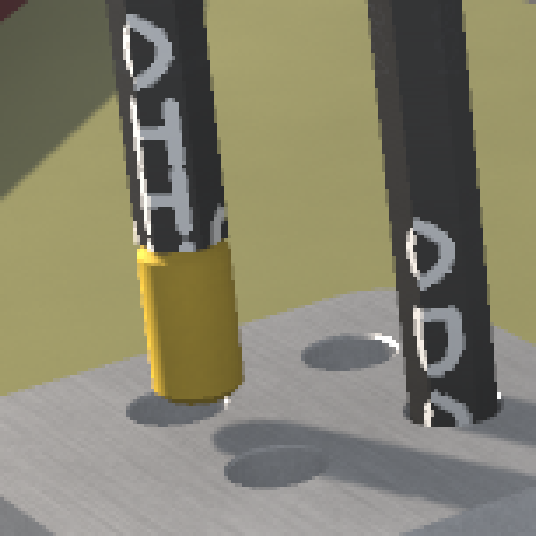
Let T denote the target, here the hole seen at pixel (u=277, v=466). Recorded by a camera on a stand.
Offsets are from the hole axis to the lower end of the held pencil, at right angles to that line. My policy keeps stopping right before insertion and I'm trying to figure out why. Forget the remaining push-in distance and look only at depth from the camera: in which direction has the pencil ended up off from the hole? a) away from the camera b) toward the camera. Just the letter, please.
a

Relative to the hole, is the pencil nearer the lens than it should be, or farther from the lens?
Farther

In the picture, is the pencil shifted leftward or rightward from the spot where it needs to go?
It's shifted leftward.
